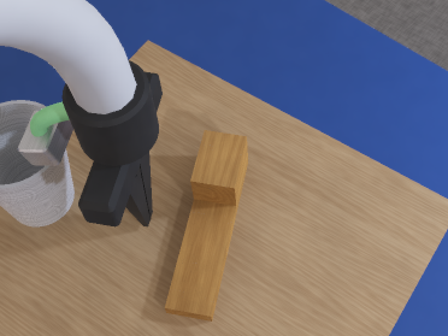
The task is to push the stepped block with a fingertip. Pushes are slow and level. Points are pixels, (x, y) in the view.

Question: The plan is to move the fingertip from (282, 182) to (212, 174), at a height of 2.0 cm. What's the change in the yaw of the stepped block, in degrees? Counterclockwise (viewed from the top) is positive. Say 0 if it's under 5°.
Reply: 18
